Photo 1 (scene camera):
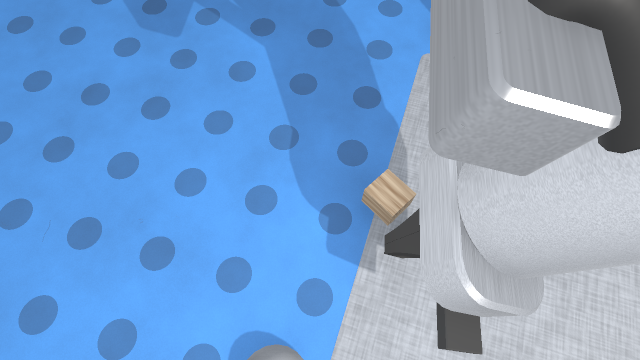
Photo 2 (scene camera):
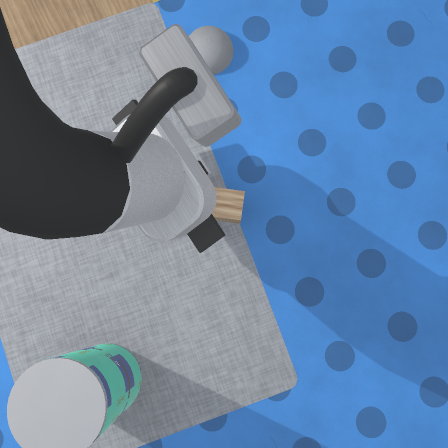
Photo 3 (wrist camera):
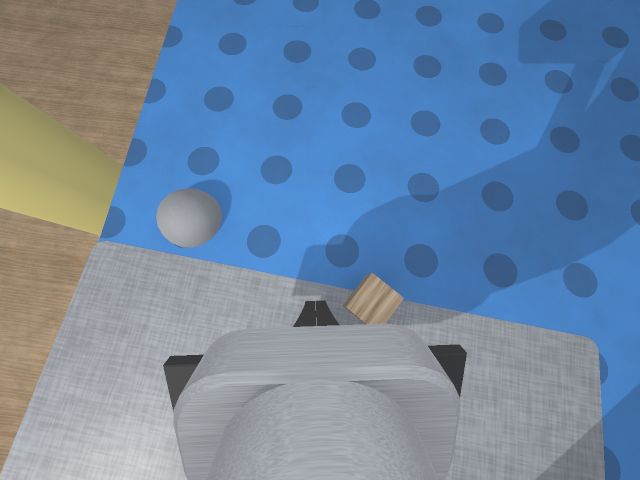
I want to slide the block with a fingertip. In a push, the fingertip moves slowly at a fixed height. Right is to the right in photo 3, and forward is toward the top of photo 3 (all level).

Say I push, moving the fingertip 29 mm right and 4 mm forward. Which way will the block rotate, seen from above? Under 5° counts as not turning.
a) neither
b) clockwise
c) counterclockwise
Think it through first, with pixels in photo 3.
The push goes from [315, 310] to [363, 303].
In photo 3, it goes mostly right.
The center of mass is at [371, 302].
The push's line passes through the center of mass.
Pushing right, through the center of mass, slides it with almost no turn.
Answer: a
